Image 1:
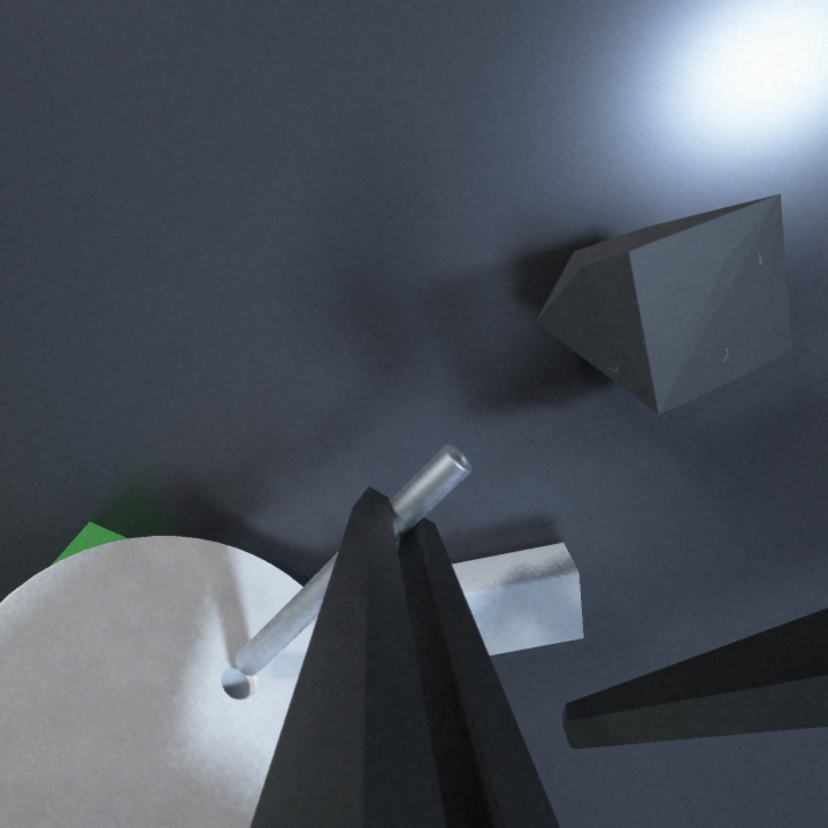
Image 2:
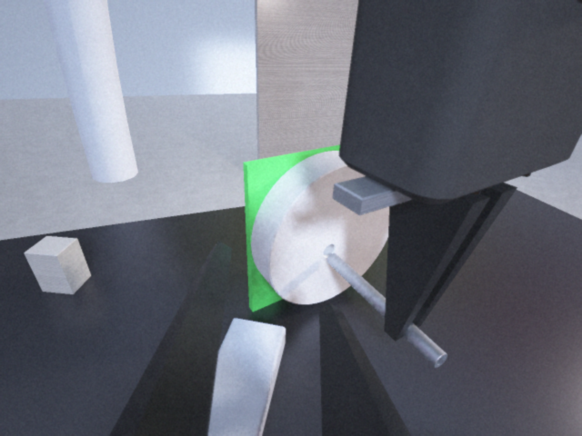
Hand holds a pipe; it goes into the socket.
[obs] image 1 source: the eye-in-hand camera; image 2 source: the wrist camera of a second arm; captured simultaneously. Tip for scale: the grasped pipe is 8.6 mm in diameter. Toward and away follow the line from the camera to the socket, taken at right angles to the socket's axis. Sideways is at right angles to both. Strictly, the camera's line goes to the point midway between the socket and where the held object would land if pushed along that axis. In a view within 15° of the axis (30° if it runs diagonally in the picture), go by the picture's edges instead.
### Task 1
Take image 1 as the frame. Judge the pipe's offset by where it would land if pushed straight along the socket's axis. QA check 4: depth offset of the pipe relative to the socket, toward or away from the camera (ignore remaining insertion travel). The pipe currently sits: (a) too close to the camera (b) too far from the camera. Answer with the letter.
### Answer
b
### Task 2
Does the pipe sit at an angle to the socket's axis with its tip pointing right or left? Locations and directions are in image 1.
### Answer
Left
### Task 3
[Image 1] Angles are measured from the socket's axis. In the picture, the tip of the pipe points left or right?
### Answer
left
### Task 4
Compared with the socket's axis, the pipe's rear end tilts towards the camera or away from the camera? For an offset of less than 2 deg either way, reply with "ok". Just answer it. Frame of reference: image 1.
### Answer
ok
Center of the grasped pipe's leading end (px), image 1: (249, 661)
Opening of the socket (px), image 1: (239, 680)
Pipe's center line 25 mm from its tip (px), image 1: (297, 615)
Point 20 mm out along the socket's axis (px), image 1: (272, 638)
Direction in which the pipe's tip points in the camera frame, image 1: [-0.65, 0.69, 0.33]
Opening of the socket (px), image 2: (329, 250)
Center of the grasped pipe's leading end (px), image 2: (332, 258)
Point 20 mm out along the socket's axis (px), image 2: (348, 266)
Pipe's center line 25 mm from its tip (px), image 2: (354, 278)
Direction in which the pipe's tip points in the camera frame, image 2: [-0.46, -0.43, 0.78]
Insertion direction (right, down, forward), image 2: [-0.54, -0.45, 0.71]
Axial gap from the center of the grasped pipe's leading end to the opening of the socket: 3.6 mm
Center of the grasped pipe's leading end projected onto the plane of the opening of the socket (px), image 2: (328, 255)
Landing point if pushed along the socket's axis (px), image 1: (243, 668)
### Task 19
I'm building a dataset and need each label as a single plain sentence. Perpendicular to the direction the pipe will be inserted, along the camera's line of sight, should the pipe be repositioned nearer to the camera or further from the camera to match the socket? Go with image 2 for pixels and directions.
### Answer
It should be repositioned nearer to the camera.
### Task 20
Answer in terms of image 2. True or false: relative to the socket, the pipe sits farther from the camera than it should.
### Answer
True
